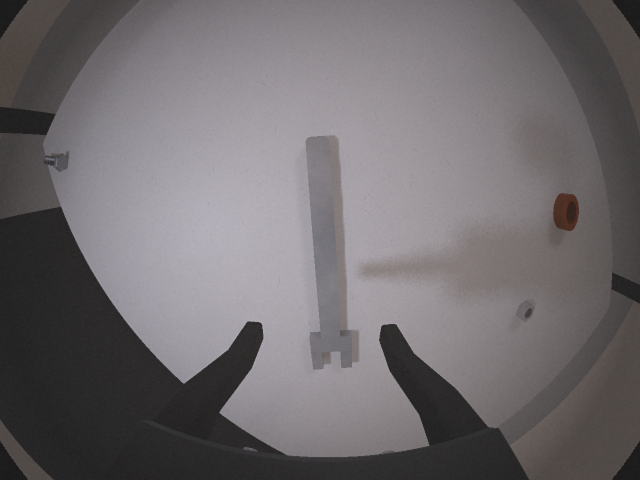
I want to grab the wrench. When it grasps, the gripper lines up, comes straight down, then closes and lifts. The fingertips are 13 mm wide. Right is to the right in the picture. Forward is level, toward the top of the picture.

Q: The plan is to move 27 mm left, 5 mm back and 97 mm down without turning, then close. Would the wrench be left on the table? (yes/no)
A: yes
